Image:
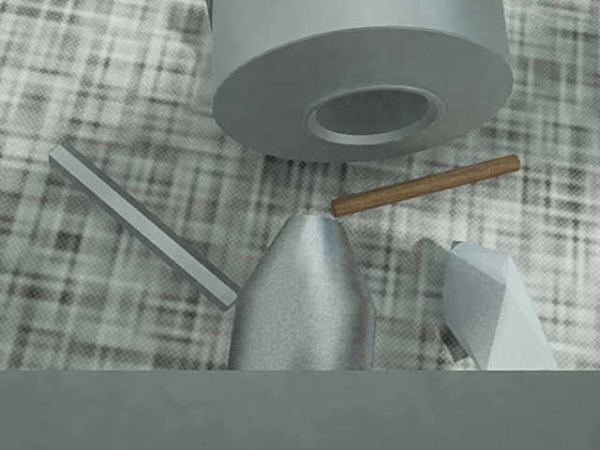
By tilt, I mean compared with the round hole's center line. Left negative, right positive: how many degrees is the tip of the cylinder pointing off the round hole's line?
8°
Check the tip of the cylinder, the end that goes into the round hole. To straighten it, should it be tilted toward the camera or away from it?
Toward the camera
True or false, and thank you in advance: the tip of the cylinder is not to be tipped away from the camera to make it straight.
True
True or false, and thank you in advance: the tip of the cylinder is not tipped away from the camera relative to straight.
False
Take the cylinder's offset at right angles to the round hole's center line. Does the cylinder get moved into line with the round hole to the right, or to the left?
right
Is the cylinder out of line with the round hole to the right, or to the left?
left
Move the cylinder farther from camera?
Yes
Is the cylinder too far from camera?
No
